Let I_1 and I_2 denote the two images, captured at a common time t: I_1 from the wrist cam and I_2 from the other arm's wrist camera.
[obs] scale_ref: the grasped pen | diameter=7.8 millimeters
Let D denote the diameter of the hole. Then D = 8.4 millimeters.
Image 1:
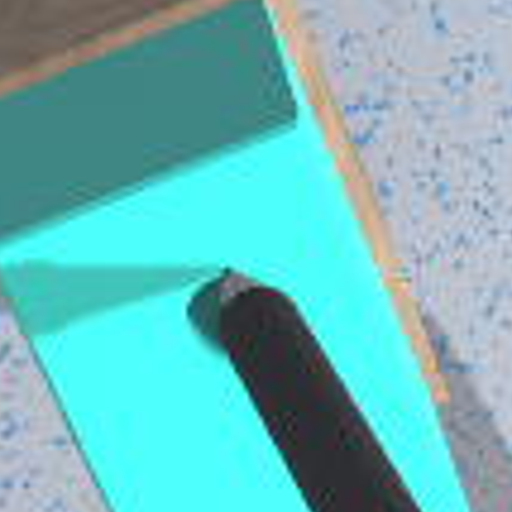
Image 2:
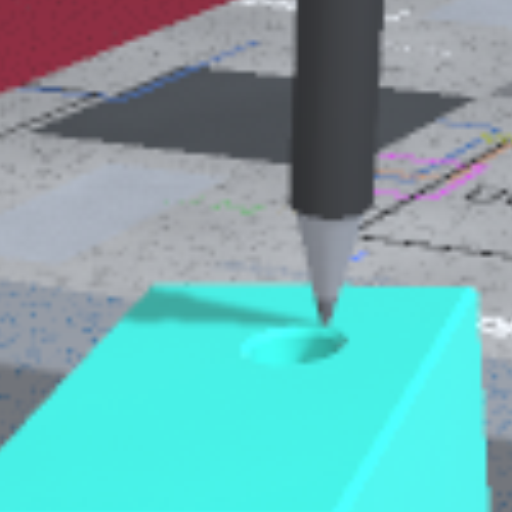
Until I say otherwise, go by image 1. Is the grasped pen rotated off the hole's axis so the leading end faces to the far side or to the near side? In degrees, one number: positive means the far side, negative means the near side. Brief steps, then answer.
If it were straight, the grasped pen would be seen about 23° from end-on
It's seen about 26° from end-on
Its back end leans 26 - 23 = 3° to the far side, so its leading end points to the near side
So: -3
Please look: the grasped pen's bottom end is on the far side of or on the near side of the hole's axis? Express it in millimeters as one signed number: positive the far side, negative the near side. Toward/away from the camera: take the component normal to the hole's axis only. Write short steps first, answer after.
Image 1: leading end at (227, 270), hole at (229, 318)
Image 2: leading end at (325, 324), hole at (293, 344)
Let g be the gap along the axis, d the offset away from image 1's camera, and s the offset to the right in image 1
s ≈ 0.7 mm
In image 1 it looks -4.5 mm out along the axis: 0.4 g + 0.92 d = -4.5
In image 2 it looks 1.7 mm out along the axis: 0.93 g - 0.33 d - 0.18 s = 1.7
Solving: g = 0.2 mm, d = -5.0 mm
So: -5.0
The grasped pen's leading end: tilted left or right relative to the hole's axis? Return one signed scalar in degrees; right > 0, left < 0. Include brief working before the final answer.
Leading end at (227, 270)
50 mm back along its center line: (363, 508)
If it were straight, that would be at (276, 506)
The difference has a component of 84.4 px right
At about 12.45 px/mm, that's 84.4 / 12.45 = 6.8 mm
Its back end leans asin(6.8 / 50) = 8° that way, so its leading end points left
So: -8
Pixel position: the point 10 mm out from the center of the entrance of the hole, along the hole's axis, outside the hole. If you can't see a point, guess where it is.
(237, 360)
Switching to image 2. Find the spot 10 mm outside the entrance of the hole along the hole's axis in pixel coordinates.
(286, 246)
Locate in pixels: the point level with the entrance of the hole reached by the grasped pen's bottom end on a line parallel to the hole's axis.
(325, 326)
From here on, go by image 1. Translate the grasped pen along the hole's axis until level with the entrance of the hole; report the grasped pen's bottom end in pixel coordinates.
(227, 270)
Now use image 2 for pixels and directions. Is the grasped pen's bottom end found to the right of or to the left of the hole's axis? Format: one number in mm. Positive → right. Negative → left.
3.0
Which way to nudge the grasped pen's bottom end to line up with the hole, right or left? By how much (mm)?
left, 3.0 mm
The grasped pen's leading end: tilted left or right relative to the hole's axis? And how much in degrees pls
left, 6°
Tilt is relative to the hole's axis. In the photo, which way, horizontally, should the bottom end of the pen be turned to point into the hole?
Right
